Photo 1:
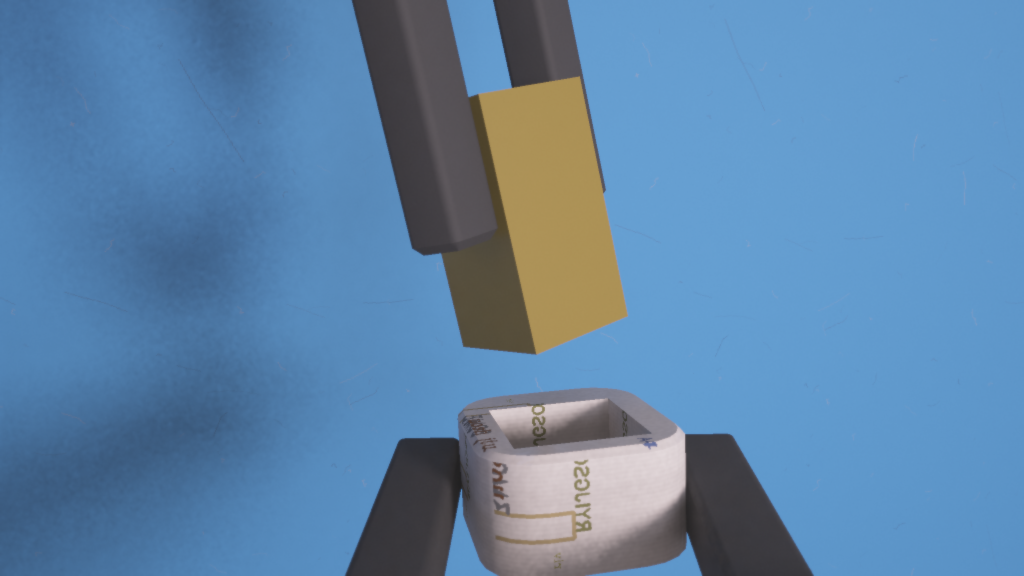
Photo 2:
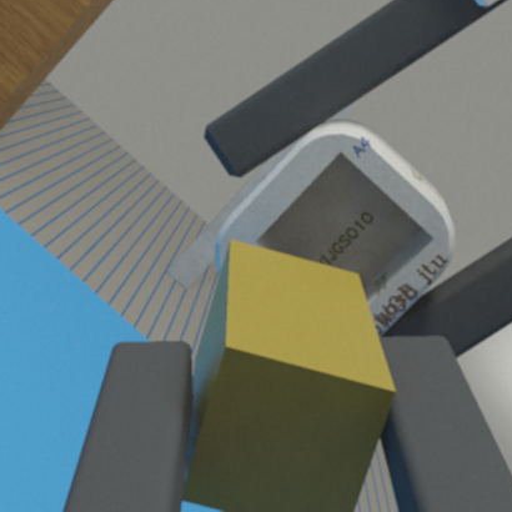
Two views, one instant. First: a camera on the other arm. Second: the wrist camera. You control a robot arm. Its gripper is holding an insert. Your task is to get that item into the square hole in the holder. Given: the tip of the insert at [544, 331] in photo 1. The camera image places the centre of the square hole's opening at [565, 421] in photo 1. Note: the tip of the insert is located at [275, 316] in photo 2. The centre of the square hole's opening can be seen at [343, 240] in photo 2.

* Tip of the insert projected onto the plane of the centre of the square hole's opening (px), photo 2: [282, 298]
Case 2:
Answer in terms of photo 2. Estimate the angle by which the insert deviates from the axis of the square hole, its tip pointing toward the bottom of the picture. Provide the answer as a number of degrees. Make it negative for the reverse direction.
-6.6
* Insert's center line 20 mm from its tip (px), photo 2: [280, 374]
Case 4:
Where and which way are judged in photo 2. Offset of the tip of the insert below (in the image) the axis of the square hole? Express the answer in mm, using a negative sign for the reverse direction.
10
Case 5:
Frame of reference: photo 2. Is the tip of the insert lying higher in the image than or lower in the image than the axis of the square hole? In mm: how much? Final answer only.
10 mm lower
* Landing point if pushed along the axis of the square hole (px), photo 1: [547, 398]
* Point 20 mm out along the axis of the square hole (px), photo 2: [338, 267]
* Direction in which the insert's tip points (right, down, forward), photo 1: [0.22, 0.96, 0.16]
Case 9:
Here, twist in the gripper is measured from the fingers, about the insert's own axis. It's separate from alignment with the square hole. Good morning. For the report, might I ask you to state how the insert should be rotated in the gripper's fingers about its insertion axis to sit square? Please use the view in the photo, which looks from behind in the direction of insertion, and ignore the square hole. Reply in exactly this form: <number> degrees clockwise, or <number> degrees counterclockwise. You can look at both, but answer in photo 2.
17.2 degrees counterclockwise
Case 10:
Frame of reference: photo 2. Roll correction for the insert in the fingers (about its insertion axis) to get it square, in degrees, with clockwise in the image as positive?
-17.2°
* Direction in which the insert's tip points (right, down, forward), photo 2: [0.00, -0.22, 0.97]
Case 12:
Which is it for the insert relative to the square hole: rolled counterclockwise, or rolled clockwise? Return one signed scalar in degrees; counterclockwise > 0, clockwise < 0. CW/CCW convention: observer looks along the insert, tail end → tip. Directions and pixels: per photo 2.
26.0
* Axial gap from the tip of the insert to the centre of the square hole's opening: 11 mm
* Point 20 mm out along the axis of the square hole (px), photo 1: [560, 290]
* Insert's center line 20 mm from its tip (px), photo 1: [518, 213]
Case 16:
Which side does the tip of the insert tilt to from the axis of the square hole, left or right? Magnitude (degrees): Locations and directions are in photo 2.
7.5 degrees left
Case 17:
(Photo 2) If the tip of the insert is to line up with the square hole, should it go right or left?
Right
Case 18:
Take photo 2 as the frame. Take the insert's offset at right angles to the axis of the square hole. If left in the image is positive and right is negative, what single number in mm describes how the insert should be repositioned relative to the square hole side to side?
-10 mm
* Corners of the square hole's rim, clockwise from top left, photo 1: [488, 410], [608, 398], [652, 433], [514, 449]
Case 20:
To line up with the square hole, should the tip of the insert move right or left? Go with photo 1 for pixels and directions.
Right
